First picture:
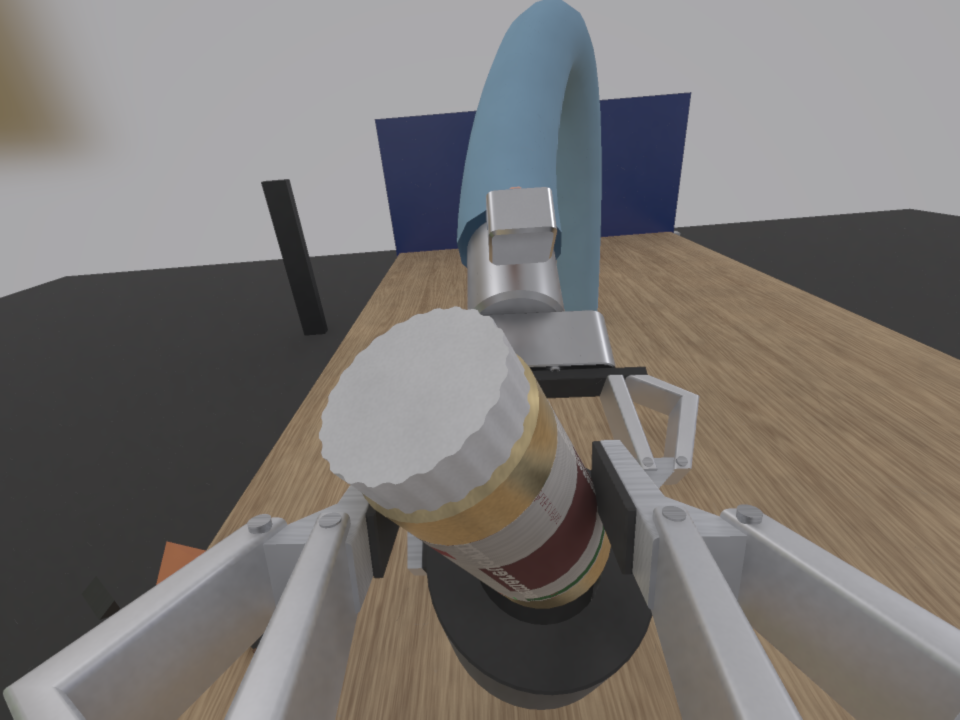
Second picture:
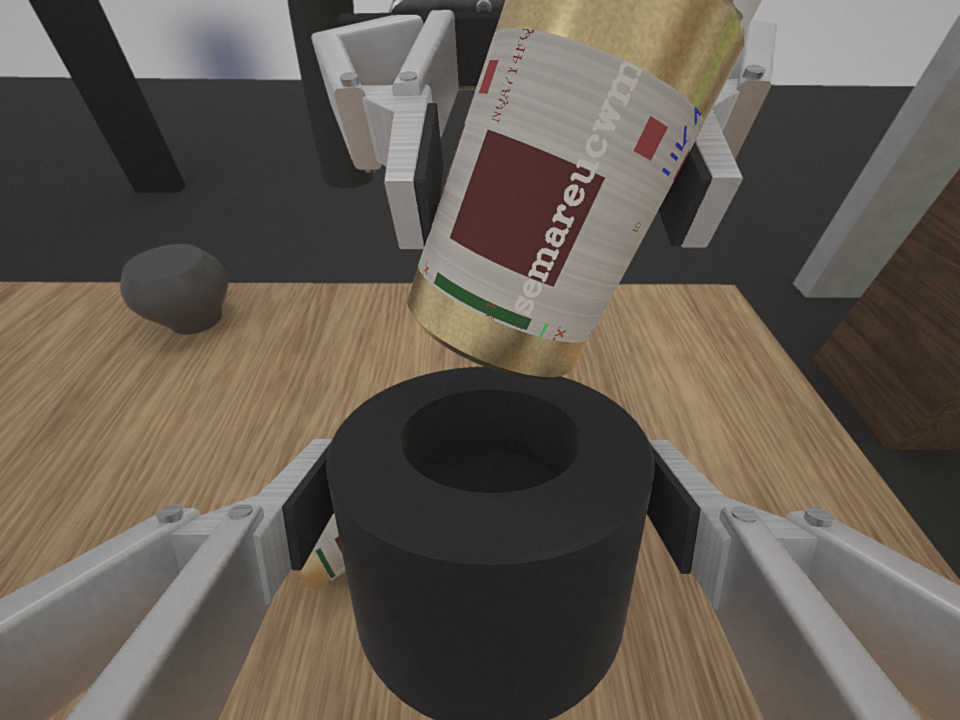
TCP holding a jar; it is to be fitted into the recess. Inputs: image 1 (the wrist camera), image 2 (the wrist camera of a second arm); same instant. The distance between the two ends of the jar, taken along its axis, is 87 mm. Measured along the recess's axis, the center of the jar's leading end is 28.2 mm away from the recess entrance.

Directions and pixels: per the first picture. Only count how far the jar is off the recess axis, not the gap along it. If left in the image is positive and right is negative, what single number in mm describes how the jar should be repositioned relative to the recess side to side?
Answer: +1 mm

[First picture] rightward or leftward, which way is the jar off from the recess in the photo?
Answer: rightward

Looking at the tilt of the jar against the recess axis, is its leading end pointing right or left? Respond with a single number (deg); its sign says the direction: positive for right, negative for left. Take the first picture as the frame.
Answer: 21

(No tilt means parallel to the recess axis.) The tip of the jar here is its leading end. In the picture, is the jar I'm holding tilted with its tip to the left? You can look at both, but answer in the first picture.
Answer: No

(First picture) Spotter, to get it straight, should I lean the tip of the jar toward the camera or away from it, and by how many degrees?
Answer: Toward the camera, 6°

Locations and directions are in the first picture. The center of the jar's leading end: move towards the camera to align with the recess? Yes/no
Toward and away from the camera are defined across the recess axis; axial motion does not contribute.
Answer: no

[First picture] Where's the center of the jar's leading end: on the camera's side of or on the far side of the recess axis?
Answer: camera's side
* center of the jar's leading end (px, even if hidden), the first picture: [543, 532]
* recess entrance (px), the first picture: [537, 551]
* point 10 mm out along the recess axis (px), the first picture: [538, 541]
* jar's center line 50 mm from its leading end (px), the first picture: [482, 466]
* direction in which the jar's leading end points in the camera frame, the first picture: [0.42, 0.62, 0.67]
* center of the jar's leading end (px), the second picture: [489, 334]
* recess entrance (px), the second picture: [490, 431]
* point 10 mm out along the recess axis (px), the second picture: [490, 400]
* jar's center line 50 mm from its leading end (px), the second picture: [574, 136]
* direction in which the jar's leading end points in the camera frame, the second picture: [-0.36, 0.85, 0.39]
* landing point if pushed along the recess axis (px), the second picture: [490, 424]
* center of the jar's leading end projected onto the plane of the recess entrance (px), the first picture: [538, 560]
